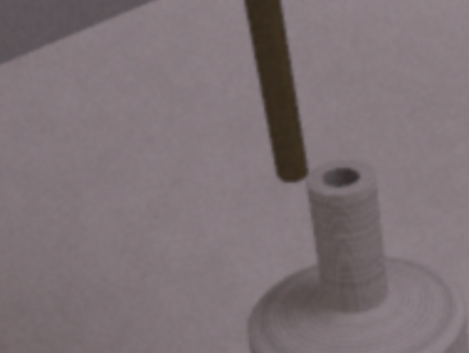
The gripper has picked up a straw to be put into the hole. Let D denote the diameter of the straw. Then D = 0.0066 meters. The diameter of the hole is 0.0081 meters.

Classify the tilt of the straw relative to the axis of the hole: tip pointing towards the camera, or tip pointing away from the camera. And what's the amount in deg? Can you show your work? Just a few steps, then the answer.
If it were straight, the straw would be seen about 60° from end-on
It's seen about 45° from end-on
Its back end leans 60 - 45 = 15° towards the camera, so its tip points away from the camera
Answer: Away, 15°
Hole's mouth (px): [340, 177]
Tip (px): [292, 171]
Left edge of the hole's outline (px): [321, 179]
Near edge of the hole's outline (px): [342, 186]
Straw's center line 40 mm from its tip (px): [266, 23]
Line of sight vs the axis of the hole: 59°
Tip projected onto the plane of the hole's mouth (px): [293, 181]
